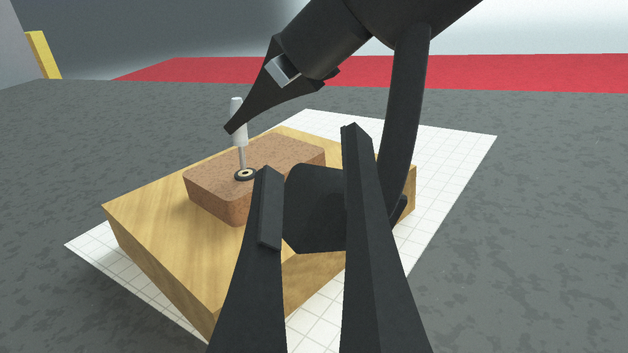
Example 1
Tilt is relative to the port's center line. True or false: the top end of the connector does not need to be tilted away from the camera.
True
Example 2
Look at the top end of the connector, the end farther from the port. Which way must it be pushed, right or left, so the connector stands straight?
Left
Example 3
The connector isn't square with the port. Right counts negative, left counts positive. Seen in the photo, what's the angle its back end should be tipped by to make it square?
6°
